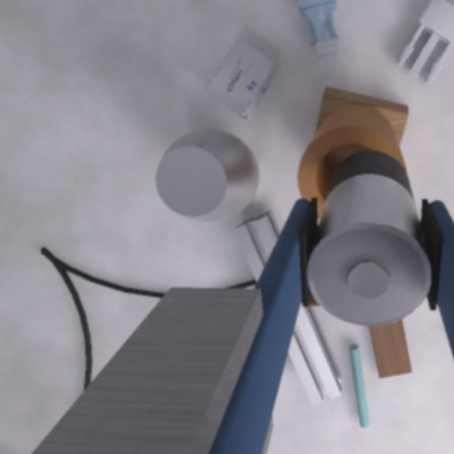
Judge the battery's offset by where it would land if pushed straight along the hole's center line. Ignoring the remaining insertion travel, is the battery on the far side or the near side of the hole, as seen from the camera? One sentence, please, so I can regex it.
It is on the near side.
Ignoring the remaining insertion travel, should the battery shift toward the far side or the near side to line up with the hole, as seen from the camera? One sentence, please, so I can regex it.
It should shift toward the far side.
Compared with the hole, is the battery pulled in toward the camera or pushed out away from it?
Pulled in
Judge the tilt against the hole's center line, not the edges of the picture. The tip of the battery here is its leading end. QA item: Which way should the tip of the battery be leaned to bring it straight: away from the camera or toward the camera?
The tip should be leaned 2.1° away from the camera.
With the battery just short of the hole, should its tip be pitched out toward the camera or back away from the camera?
Back away from the camera
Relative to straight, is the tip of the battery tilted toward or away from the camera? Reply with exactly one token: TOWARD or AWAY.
TOWARD
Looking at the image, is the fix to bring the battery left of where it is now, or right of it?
The fix is to bring it left.
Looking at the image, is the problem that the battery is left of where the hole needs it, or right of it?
It's right of it.
